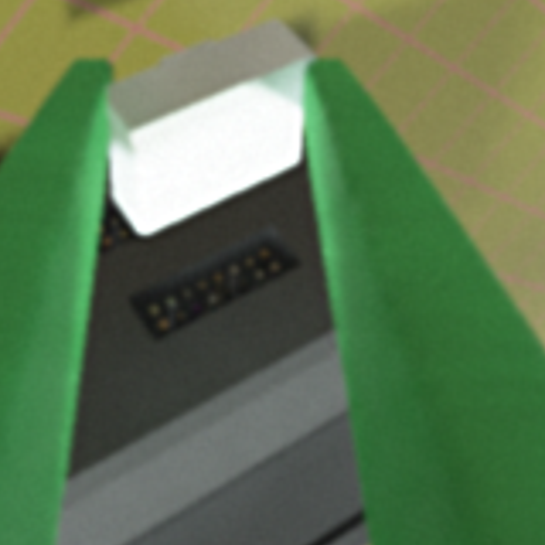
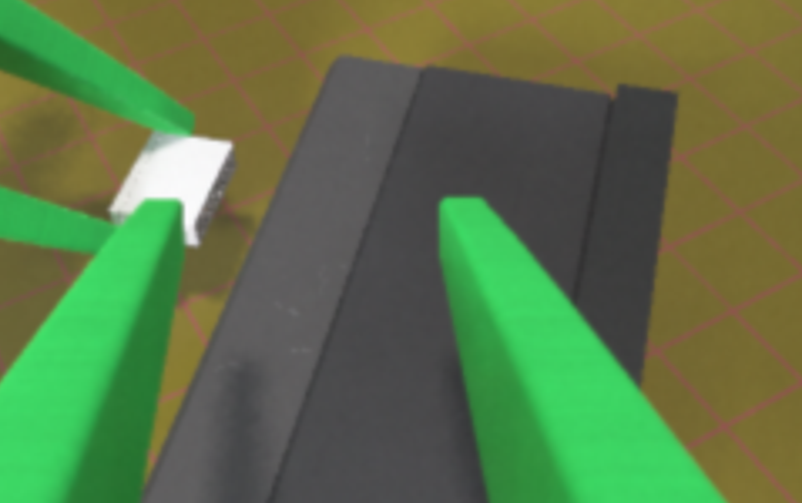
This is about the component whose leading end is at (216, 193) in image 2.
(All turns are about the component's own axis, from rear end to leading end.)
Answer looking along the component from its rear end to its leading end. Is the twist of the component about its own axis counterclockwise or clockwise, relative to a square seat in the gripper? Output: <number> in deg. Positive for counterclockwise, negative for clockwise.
+32
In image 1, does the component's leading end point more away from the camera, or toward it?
away
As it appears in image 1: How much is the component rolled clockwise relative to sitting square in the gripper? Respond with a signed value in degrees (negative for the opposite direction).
-32
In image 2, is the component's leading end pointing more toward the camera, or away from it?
toward
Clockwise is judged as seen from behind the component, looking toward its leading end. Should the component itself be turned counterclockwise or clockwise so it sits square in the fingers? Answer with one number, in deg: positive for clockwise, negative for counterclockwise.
+32
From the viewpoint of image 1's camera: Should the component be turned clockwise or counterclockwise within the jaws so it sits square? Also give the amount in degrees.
32° clockwise
